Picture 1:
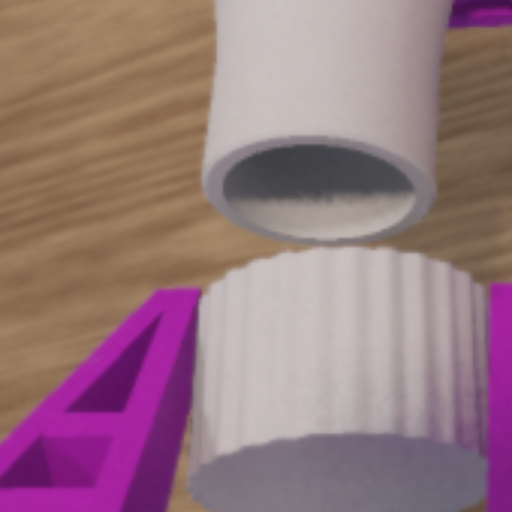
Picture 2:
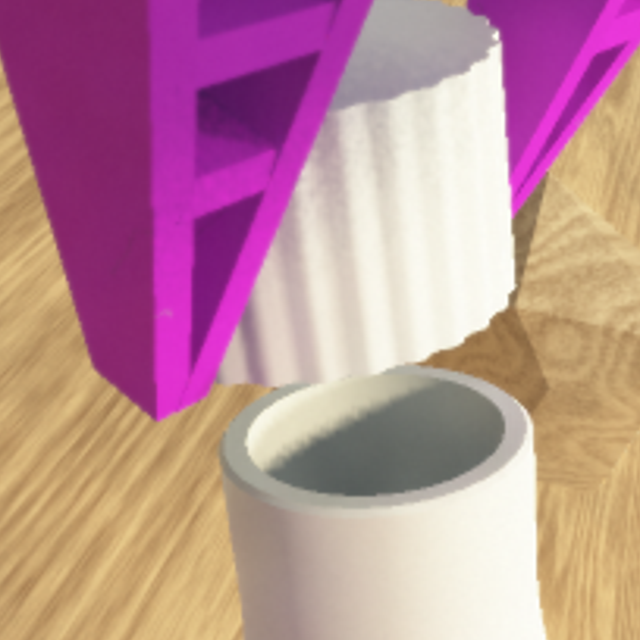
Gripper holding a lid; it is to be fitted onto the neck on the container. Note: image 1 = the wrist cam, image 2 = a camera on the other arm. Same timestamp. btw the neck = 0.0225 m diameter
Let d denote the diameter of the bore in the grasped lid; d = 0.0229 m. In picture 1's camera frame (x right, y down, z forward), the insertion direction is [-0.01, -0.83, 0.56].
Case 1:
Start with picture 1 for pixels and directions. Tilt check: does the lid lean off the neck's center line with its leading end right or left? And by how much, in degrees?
Left, 3°

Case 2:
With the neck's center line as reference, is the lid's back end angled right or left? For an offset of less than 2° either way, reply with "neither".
Right
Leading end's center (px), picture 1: [345, 312]
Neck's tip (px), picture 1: [319, 194]
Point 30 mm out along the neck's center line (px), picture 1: [296, 506]
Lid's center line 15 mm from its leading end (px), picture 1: [345, 473]
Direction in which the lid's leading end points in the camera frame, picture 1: [-0.06, -0.83, 0.56]
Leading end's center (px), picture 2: [315, 289]
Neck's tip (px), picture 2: [377, 430]
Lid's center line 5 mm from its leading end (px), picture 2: [304, 219]
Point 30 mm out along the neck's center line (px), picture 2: [340, 1]
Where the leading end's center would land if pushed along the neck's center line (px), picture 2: [331, 441]
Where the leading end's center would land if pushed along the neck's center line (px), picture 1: [352, 202]

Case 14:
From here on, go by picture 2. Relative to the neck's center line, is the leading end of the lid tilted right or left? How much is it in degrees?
Right, 2°

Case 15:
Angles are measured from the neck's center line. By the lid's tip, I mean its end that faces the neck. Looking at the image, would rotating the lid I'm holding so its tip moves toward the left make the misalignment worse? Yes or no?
No

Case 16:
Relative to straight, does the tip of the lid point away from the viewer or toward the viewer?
away

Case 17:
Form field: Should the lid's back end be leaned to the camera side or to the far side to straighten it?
The back end should be leaned 2° to the far side.
